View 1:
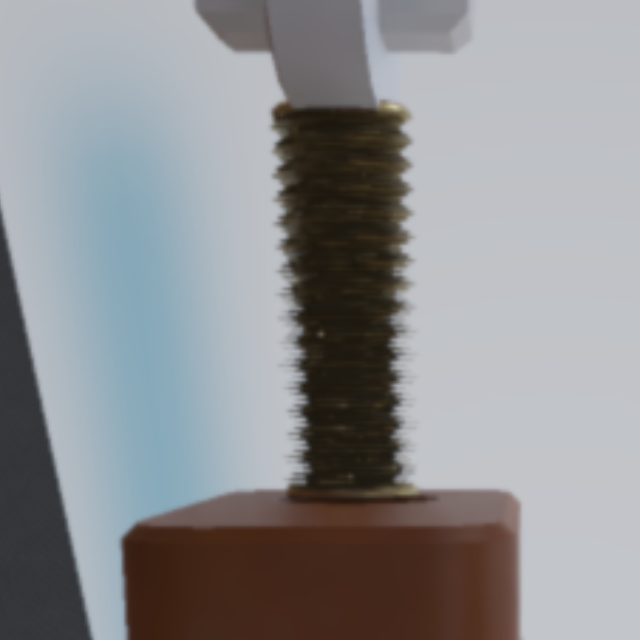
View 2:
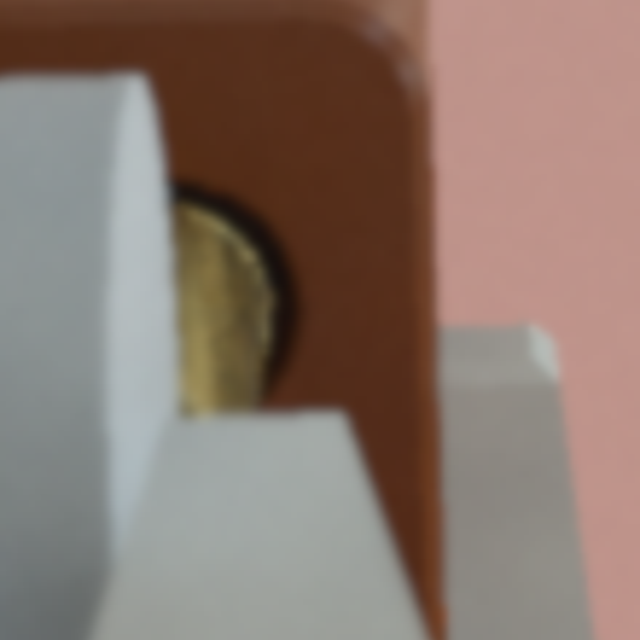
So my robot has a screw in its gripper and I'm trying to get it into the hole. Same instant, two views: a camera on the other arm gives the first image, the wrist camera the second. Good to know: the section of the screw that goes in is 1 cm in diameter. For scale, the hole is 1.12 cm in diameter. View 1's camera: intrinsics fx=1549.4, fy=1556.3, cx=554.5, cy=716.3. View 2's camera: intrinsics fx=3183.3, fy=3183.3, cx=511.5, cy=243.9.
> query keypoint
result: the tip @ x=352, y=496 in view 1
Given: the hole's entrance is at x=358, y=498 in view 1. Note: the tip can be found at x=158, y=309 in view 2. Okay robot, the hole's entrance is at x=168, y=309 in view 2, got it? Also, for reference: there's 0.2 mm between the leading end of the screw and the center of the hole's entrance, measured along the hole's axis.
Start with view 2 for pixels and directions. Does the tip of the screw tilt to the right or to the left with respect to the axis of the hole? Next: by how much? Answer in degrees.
0°
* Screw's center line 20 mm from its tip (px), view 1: x=344, y=206
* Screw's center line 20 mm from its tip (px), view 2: x=114, y=438
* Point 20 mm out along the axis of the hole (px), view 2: x=127, y=439
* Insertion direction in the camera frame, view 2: [-0.03, -0.22, 0.97]
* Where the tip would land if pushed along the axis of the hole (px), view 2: x=158, y=308
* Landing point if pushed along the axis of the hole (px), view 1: x=352, y=498
